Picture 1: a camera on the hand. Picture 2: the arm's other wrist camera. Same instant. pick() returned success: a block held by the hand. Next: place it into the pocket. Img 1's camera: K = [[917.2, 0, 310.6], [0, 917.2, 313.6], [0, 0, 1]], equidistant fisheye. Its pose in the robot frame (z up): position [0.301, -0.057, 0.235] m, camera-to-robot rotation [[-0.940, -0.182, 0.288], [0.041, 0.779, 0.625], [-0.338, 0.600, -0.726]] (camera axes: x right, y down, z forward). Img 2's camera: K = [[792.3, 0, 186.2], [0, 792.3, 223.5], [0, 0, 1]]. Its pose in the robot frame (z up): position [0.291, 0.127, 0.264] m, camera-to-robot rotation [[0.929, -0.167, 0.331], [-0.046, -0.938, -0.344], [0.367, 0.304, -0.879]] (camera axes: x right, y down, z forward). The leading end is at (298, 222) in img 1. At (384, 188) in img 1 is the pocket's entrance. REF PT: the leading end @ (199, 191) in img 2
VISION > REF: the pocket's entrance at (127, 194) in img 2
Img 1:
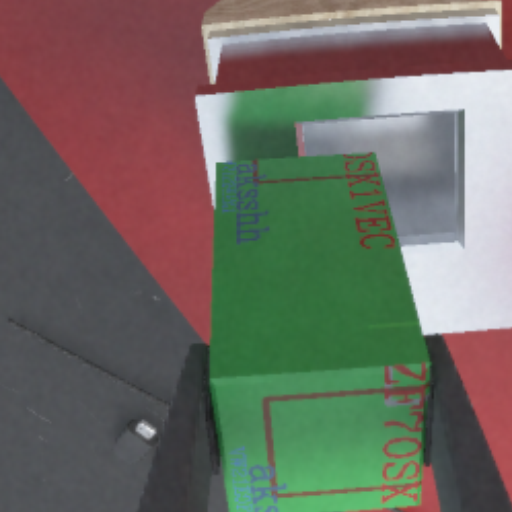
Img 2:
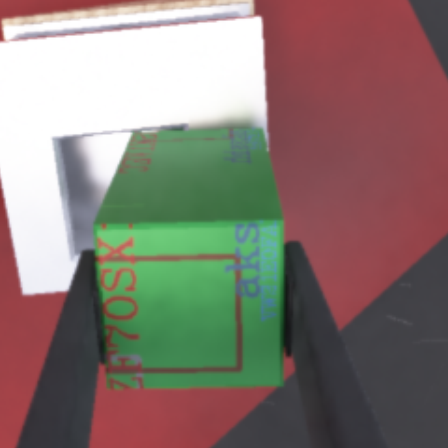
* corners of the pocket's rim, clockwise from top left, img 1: (302, 127), (458, 115), (458, 245), (315, 256)
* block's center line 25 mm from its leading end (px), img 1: (305, 285)
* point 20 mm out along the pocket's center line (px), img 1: (392, 233)
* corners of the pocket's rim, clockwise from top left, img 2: (56, 140), (183, 128), (195, 246), (74, 257)
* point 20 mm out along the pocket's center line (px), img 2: (123, 219)
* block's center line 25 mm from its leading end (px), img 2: (197, 223)
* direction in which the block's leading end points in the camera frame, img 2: [0.04, -0.35, 0.94]
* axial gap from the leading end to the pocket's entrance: 8.7 mm
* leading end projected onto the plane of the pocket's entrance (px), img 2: (198, 181)
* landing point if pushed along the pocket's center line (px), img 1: (298, 203)
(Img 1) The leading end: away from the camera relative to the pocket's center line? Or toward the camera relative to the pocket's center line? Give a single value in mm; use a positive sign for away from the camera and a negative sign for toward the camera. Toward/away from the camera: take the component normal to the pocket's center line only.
+1.7
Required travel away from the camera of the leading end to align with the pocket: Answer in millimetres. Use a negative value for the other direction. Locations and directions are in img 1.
-1.7
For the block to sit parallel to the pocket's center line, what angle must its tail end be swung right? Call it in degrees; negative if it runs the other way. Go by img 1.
-2.6
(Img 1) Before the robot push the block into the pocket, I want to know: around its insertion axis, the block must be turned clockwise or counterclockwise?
Counterclockwise
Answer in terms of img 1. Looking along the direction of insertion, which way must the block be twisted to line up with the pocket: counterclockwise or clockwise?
counterclockwise
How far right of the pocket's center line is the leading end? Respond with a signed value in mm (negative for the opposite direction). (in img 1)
-20.8
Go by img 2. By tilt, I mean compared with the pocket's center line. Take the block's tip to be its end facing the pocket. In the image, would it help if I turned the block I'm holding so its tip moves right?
No
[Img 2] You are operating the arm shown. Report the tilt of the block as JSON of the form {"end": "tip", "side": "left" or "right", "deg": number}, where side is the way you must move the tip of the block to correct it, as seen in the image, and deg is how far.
{"end": "tip", "side": "left", "deg": 2.7}
